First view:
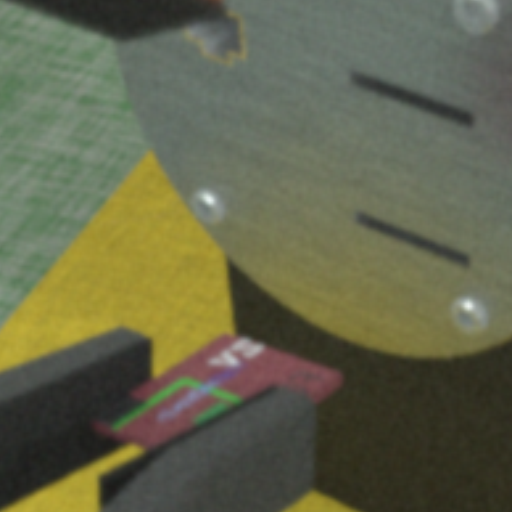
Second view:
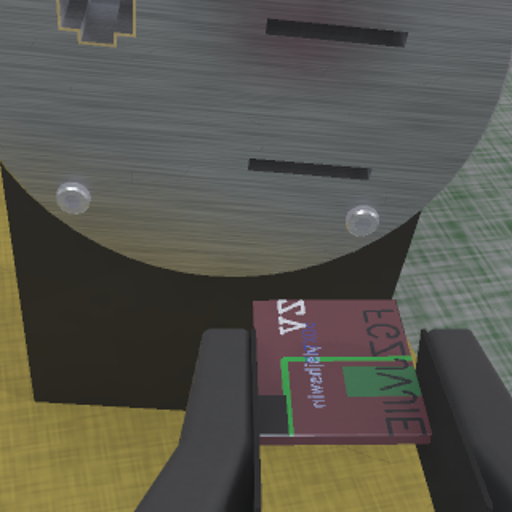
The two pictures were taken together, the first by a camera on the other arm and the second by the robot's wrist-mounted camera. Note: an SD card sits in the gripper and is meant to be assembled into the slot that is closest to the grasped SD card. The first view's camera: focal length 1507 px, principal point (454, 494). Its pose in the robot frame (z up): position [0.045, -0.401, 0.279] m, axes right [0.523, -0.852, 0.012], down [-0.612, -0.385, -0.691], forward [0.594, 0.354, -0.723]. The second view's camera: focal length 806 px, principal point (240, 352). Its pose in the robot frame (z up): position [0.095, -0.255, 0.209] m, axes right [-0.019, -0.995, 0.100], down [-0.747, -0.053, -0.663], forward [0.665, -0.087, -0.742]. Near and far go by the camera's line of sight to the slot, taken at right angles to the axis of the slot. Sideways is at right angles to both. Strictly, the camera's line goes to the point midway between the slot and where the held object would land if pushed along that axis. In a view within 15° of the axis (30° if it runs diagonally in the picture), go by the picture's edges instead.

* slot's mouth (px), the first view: (411, 238)
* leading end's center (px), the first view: (283, 357)
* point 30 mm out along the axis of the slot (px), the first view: (312, 329)
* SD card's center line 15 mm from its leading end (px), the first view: (224, 398)
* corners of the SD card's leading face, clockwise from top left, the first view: (225, 331), (342, 372), (342, 384), (226, 342)
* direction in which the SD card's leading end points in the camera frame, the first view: [0.54, -0.49, 0.69]
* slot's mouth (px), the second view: (309, 169)
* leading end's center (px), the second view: (323, 304)
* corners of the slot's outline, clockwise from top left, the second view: (249, 158), (372, 168), (369, 180), (247, 170)
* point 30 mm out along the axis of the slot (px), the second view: (320, 270)
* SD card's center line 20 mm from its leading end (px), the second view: (335, 382)
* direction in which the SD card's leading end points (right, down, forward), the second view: [-0.01, -0.63, 0.77]
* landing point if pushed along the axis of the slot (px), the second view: (310, 169)
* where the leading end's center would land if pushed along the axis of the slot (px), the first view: (412, 239)

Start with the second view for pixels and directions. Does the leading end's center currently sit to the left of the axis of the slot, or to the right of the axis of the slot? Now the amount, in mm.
0.1 mm right

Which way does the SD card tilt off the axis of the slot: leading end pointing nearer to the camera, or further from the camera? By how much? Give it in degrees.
9 degrees further

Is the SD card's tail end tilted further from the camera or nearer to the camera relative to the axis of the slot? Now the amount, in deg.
9 degrees nearer

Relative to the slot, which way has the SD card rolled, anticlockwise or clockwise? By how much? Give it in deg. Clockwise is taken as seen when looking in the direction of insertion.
6 degrees anticlockwise

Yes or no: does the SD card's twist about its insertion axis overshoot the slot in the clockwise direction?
No
